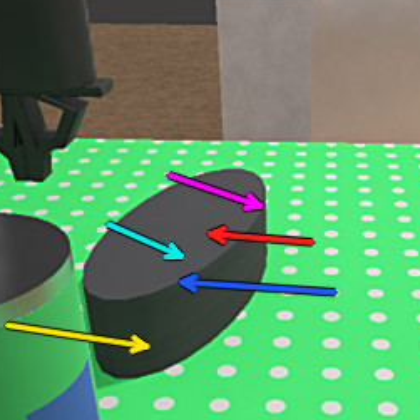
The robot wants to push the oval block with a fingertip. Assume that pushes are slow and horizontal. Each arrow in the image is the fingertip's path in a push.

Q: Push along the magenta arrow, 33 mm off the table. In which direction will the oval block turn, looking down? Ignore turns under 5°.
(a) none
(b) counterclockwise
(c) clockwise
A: c
